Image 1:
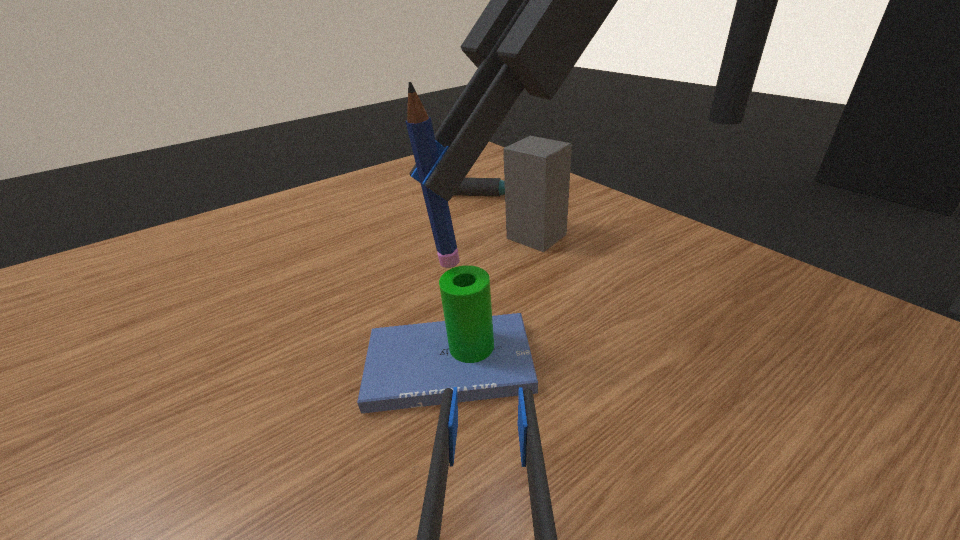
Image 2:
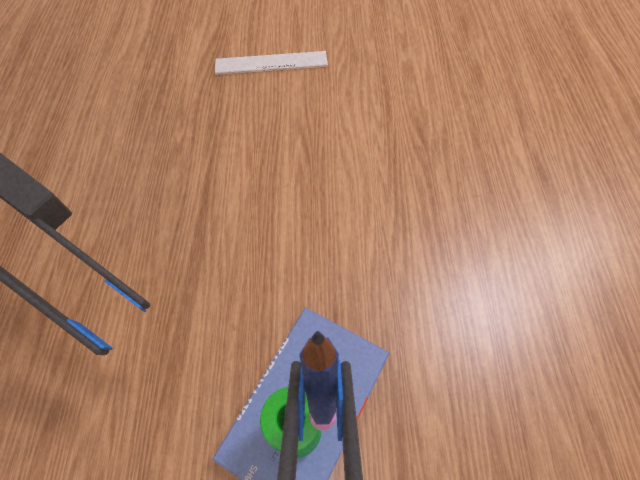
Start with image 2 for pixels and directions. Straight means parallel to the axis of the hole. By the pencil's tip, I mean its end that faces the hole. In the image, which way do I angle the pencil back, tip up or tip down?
Tip up

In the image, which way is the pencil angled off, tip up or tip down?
Tip down

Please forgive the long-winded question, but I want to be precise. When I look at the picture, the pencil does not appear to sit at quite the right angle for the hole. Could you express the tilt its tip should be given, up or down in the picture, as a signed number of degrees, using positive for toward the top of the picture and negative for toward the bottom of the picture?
+5°

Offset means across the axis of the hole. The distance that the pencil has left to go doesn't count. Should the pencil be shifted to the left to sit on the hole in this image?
Yes

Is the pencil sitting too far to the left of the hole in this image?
No

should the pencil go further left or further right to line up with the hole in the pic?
further left
